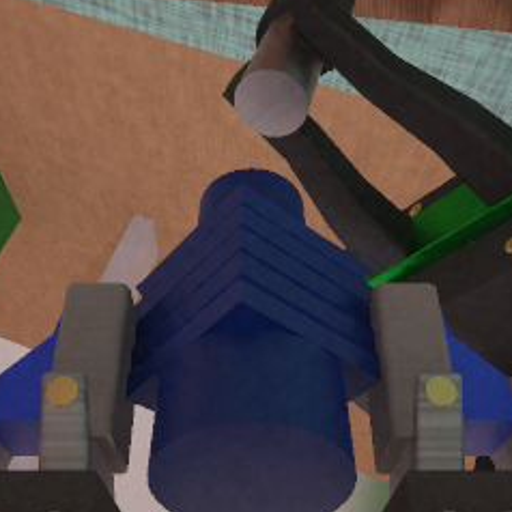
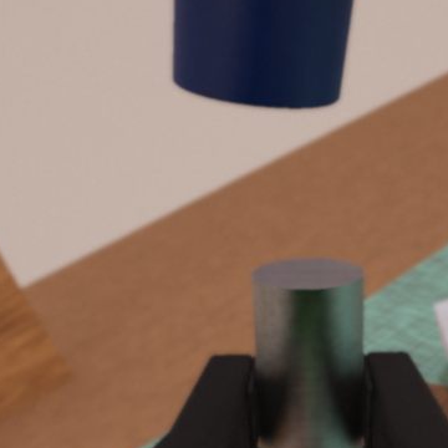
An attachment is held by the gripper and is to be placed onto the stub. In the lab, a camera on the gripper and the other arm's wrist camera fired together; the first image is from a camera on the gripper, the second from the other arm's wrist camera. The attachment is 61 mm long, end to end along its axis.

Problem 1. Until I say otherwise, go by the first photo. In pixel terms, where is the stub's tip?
(270, 104)
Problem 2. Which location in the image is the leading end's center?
(251, 209)
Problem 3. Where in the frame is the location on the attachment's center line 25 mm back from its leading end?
(251, 295)
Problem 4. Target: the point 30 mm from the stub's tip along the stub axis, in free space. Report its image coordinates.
(239, 175)
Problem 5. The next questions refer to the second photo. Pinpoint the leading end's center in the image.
(257, 88)
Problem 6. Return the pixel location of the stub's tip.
(307, 272)
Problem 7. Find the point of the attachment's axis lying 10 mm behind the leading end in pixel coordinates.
(264, 7)
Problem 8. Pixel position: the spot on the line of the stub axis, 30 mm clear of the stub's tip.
(304, 72)
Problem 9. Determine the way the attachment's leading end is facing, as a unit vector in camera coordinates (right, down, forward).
[-0.12, 0.87, 0.47]
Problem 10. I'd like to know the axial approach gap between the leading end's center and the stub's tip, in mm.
27.9
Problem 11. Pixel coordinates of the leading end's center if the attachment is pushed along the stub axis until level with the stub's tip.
(265, 288)
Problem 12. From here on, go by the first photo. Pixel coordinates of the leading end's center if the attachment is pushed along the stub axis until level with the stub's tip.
(277, 141)
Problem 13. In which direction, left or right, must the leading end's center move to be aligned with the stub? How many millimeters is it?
4.9 mm left
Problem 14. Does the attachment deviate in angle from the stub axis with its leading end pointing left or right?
Left
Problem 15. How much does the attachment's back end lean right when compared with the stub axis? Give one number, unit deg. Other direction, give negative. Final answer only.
12.9
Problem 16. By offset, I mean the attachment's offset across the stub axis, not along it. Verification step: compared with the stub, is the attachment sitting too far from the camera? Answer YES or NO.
YES
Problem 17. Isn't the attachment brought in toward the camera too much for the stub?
No
